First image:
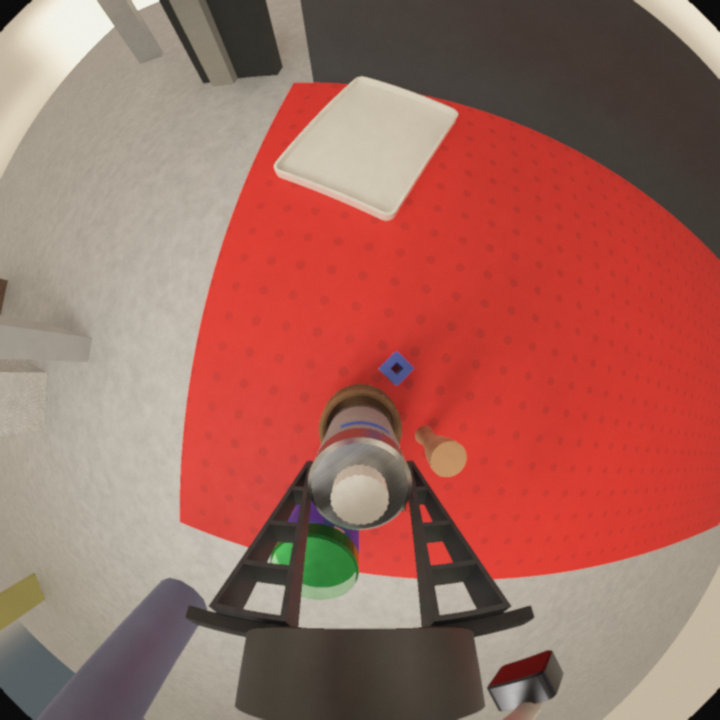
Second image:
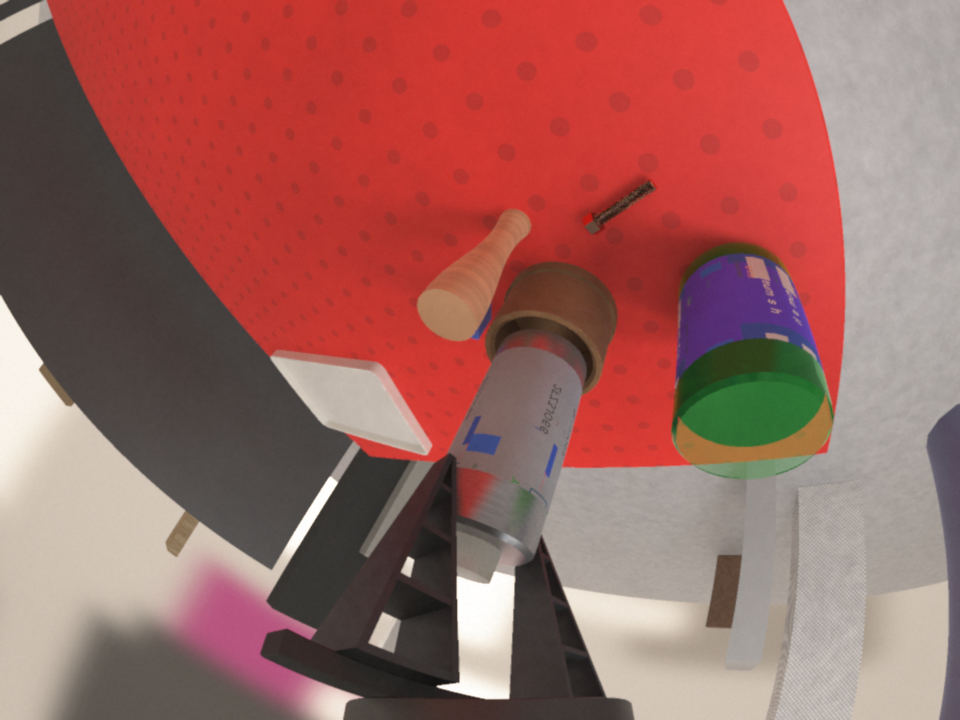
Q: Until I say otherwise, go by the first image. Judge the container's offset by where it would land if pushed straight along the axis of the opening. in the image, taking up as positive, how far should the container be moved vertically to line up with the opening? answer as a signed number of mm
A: +2 mm

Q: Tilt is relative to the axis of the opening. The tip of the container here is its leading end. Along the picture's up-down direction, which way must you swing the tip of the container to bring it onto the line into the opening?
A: Downward

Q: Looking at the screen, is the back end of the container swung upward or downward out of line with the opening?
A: downward

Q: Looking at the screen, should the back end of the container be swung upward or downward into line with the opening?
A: upward
